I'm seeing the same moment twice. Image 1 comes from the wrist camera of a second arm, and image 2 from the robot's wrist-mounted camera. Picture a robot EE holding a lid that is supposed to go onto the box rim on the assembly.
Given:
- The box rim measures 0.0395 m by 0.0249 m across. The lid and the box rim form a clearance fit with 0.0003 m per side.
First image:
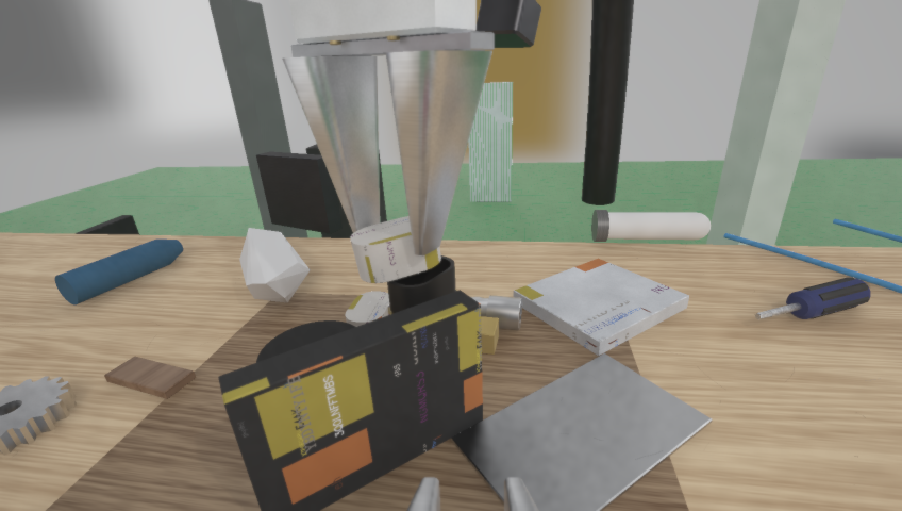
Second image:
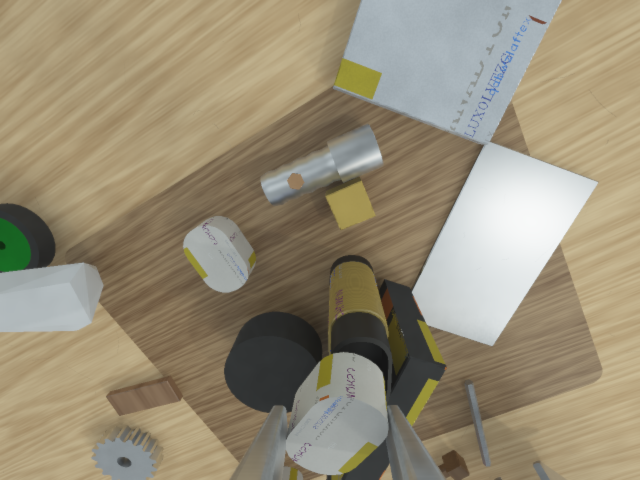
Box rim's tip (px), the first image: (421, 269)
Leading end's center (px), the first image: (400, 265)
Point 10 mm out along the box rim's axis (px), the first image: (420, 252)
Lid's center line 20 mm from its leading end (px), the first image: (393, 230)
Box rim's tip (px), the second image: (361, 377)
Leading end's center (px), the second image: (338, 390)
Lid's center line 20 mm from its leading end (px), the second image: (334, 437)
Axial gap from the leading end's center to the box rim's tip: 2.1 mm
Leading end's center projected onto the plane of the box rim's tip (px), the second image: (338, 386)
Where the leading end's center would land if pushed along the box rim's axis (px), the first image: (401, 269)

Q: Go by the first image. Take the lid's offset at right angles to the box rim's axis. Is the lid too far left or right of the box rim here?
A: left

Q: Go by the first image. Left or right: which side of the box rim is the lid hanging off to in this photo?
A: left

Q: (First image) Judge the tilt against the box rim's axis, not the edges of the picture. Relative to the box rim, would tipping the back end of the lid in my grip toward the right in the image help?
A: Yes

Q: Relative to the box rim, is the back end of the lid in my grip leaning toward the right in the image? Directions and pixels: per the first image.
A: No

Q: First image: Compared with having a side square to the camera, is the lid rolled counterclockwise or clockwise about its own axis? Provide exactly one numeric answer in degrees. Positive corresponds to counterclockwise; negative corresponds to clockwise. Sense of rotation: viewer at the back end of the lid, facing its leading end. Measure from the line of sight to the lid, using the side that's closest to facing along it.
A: +11

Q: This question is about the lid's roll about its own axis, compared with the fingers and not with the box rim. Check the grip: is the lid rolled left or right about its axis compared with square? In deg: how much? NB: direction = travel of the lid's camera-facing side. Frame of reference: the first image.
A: Left, 31°

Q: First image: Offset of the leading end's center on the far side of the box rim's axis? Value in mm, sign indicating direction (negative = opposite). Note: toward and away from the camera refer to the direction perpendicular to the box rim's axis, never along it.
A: +2.9

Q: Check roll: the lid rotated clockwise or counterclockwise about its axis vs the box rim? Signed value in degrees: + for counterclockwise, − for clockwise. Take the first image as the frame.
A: -31

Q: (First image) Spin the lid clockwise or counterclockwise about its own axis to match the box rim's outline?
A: Counterclockwise
